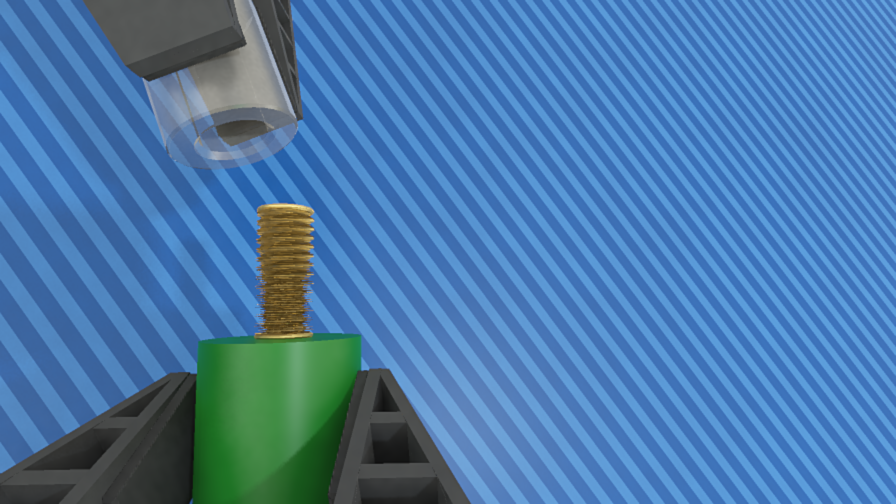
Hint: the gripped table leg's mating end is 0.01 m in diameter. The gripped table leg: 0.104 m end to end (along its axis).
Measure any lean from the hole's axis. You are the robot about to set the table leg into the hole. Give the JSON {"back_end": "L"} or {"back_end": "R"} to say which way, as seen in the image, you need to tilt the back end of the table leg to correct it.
{"back_end": "R"}
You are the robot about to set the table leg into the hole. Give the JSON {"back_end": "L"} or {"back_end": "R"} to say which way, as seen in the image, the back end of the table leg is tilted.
{"back_end": "L"}
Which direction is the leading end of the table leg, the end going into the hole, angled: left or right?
right
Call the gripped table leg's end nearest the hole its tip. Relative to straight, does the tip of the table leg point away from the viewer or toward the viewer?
toward
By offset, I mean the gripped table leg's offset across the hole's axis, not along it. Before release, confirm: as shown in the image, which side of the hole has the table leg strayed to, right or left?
Right
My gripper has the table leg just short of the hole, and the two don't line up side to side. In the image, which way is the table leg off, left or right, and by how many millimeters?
Right, 4.0 mm
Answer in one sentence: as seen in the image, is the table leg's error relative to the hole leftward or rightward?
Its error is rightward.
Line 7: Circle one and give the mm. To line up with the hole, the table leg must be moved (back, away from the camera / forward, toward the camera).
Forward, toward the camera, 3.8 mm
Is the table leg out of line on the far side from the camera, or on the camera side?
On the far side from the camera, 3.8 mm.
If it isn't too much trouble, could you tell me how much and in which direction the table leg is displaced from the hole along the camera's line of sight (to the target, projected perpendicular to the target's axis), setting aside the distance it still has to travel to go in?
3.8 mm away from the camera
